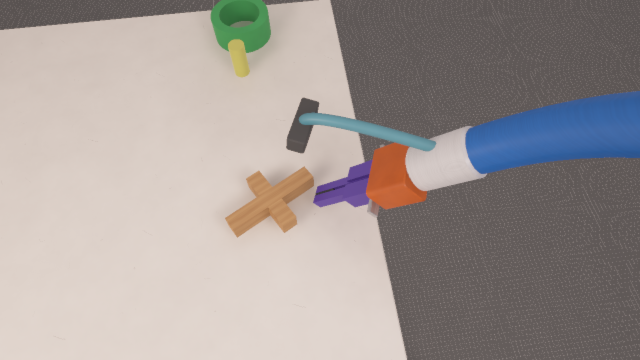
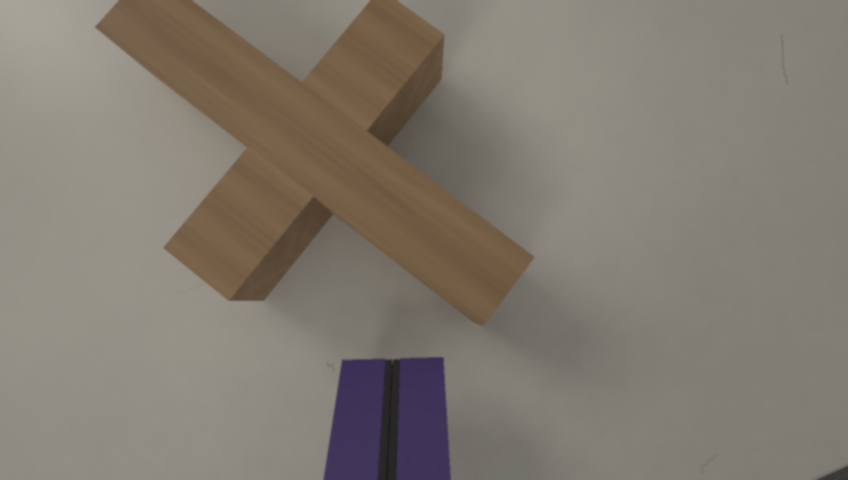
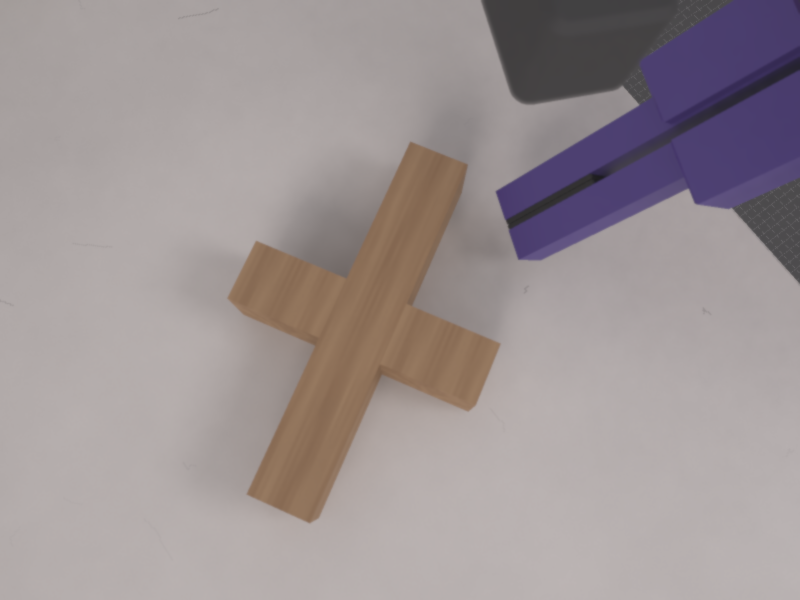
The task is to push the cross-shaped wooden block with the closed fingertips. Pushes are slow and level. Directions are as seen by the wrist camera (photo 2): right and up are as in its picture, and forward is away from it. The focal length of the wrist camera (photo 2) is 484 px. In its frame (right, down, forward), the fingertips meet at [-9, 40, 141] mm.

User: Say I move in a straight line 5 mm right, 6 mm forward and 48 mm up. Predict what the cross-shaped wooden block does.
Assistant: It slides, and turns counterclockwise by about 20° (seen from above).

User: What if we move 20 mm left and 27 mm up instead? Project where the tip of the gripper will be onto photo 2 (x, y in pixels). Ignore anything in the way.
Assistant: [326, 283]

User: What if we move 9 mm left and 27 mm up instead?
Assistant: [364, 282]

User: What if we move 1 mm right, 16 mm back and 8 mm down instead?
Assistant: [393, 423]
